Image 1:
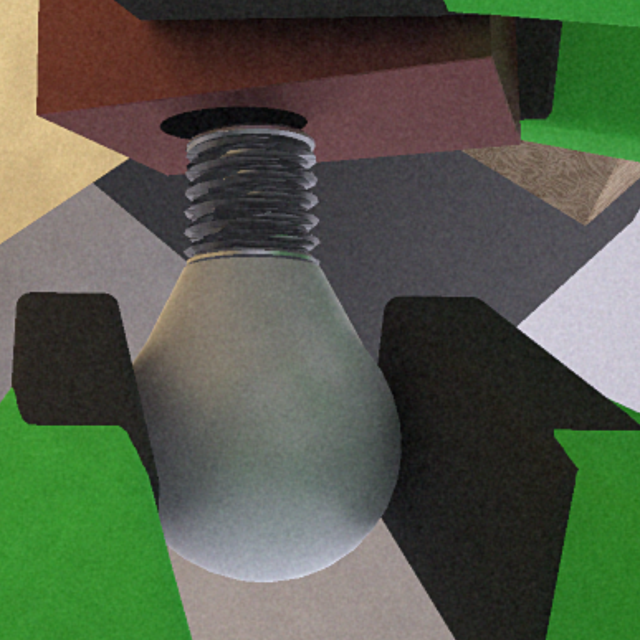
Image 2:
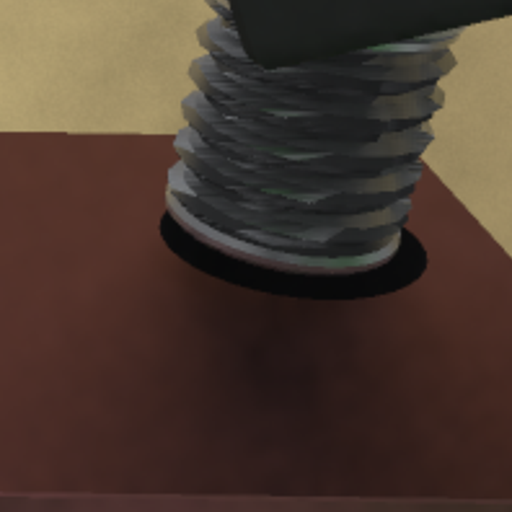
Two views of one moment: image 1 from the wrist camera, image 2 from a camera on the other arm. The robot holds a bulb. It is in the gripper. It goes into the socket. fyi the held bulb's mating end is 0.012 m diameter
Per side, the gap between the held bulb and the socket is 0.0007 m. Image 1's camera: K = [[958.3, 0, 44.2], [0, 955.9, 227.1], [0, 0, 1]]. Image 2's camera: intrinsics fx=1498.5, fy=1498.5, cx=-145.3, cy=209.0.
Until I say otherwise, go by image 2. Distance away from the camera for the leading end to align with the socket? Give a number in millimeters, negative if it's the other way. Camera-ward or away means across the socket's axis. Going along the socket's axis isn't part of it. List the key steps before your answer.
Image 2: leading end at (278, 223), socket at (290, 239)
Image 1: leading end at (249, 142), socket at (232, 125)
Let g be the gap along the axis, d the offset away from image 2's camera, and s the offset to the right in image 2
s ≈ -0.7 mm
In image 2 it looks 0.7 mm out along the axis: 0.91 g + 0.41 d = 0.7
In image 1 it looks 1.6 mm across the axis (right is positive): -1.0 d - 0.01 s = 1.6
Solving: g = 1.5 mm, d = -1.6 mm
Answer: +1.6
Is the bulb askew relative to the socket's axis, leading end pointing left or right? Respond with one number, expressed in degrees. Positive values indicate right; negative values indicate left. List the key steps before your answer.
Leading end at (278, 223)
10 mm back along its center line: (326, 35)
If it were straight, that would be at (307, 32)
The difference has a component of 19.0 px right
At about 21.99 px/mm, that's 19.0 / 21.99 = 0.9 mm
Its rear end leans asin(0.9 / 10) = 5° that way, so its leading end points left
Answer: -5
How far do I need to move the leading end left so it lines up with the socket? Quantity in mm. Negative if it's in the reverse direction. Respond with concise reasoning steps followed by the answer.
Leading end at (278, 223), socket at (290, 239)
Gap along the axis ≈ 1.5 mm
Pushed straight in, it lands at (274, 249)
Its miss has a component of 14.7 px left
Scale that way ≈ 20.4 px/mm
Offset = 14.7 / 20.4 = 0.7 mm
Answer: -0.7
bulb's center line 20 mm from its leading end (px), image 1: (252, 359)
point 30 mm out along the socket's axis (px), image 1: (235, 458)
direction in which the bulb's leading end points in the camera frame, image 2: [-0.10, 0.89, 0.44]
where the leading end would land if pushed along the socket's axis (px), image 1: (249, 126)
